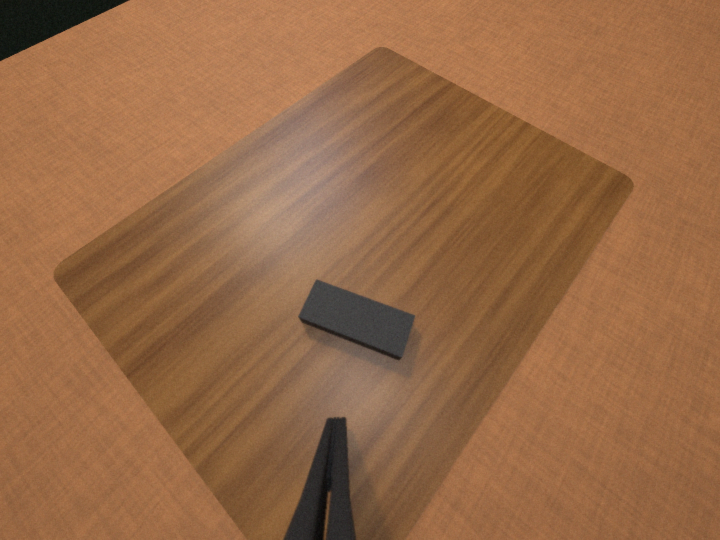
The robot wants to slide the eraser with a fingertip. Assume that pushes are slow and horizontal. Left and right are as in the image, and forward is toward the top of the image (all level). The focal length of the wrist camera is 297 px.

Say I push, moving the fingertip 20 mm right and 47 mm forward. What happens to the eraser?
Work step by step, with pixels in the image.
The push goes from (336, 422) to (377, 321).
In the image, it goes mostly up.
The center of mass is at (356, 319).
The push's line passes right of the center of mass.
Pushing up, right of the center of mass, turns it counterclockwise.
Answer: It slides, and turns counterclockwise by about 30° (seen from above).
